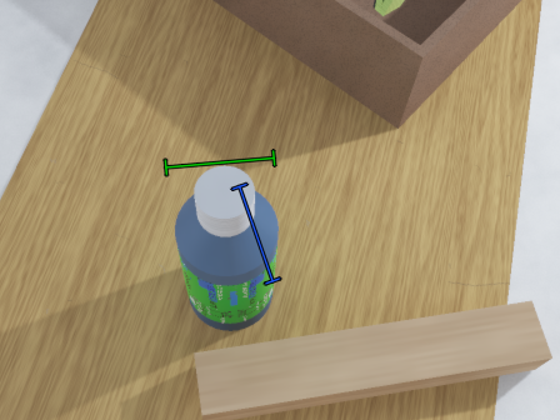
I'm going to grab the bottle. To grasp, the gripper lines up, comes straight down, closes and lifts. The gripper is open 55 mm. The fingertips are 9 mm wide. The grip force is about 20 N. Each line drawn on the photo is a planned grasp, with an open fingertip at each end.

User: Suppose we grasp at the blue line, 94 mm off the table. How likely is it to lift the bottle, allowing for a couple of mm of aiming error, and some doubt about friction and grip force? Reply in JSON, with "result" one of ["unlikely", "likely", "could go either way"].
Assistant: {"result": "unlikely"}
